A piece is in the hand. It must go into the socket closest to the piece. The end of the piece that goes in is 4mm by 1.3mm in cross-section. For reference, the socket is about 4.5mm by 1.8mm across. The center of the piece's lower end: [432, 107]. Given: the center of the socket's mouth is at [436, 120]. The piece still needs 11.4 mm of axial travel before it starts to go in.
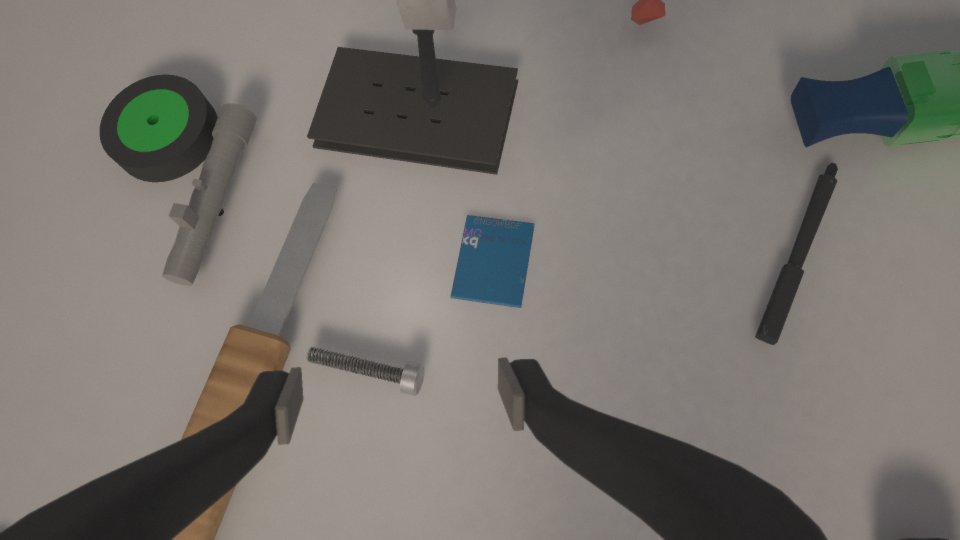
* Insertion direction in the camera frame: [0.08, 0.37, 0.93]
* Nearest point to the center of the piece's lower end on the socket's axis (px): [432, 104]

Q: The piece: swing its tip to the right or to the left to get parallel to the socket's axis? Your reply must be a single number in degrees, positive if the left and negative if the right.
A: -4

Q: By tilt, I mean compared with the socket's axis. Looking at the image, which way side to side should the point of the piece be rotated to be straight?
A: Right
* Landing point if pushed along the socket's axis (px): [436, 123]

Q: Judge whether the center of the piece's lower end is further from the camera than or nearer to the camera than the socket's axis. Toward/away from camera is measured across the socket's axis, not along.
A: Nearer

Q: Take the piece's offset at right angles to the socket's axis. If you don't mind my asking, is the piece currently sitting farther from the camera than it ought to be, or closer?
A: closer
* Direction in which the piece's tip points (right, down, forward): [0.00, 0.30, 0.95]

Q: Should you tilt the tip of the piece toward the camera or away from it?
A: toward
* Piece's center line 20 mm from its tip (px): [429, 78]

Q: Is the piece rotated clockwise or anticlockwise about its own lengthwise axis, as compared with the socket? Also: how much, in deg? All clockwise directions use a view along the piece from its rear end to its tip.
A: Unclear from this view: somewhere between 6 deg clockwise and 23 deg anticlockwise. A closer look or another angle would help.
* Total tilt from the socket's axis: 6 deg
